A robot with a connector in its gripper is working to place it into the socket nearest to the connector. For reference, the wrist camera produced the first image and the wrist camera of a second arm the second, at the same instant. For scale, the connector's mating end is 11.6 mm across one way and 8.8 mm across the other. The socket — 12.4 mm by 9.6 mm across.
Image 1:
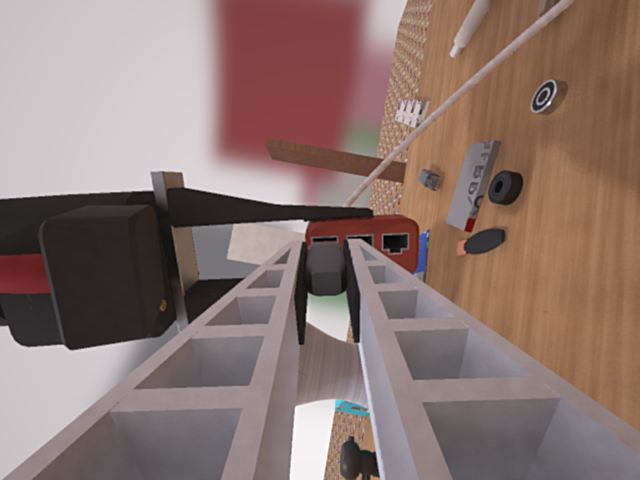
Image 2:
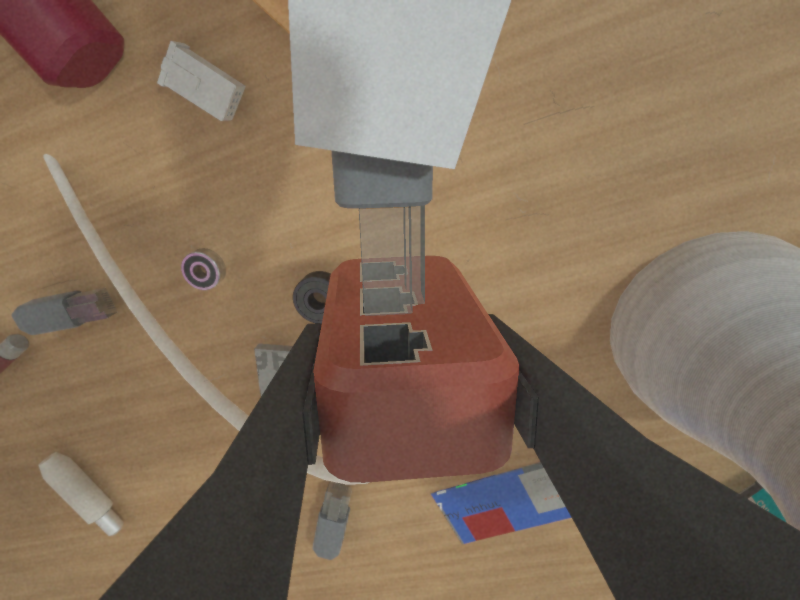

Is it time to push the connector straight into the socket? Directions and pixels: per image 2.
Yes. It's lined up and straight, so slide it straight in.
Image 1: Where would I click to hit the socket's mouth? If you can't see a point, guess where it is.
[324, 244]
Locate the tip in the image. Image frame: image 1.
[325, 248]
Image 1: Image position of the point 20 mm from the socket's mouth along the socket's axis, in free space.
[325, 255]
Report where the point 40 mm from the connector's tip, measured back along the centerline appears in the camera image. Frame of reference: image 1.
[326, 278]
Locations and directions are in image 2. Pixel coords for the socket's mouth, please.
[387, 342]
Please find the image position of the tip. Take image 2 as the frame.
[386, 300]
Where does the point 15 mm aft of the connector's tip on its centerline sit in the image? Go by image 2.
[382, 198]
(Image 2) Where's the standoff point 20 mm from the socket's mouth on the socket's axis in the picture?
[383, 213]
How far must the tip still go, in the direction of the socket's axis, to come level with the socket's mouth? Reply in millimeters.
7.0 mm
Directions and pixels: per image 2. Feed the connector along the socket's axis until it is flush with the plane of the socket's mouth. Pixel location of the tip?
[387, 342]
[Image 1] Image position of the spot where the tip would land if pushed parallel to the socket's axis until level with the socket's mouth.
[324, 244]
